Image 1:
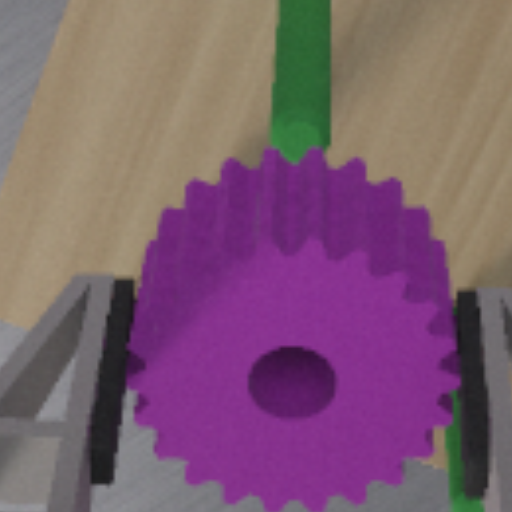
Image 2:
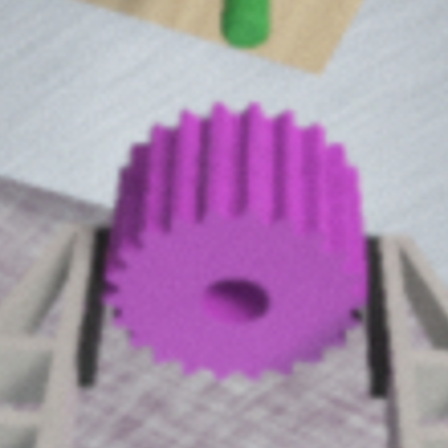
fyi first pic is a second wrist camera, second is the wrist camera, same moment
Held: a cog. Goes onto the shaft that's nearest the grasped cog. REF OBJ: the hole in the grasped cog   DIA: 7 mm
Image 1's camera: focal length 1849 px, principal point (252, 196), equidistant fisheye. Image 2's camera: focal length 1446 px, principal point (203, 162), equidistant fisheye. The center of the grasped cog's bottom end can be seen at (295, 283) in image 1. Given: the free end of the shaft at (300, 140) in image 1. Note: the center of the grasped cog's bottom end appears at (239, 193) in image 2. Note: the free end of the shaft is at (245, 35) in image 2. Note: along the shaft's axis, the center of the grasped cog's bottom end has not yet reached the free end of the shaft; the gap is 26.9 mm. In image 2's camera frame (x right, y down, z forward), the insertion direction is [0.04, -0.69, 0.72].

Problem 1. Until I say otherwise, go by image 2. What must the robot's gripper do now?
It's lined up and straight, so guide it straight on.
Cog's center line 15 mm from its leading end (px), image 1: (292, 382)
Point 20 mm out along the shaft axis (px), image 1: (296, 242)
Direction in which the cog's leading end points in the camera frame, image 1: [0.04, -0.48, 0.88]
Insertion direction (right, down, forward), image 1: [0.04, -0.48, 0.88]
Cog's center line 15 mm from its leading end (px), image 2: (235, 300)
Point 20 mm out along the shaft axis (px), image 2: (241, 149)
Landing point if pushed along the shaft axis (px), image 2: (244, 35)
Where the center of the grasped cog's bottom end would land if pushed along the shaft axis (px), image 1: (300, 140)
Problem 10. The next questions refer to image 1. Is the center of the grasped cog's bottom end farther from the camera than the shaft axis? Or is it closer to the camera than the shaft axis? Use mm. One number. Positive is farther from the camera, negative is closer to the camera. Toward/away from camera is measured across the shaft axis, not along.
0
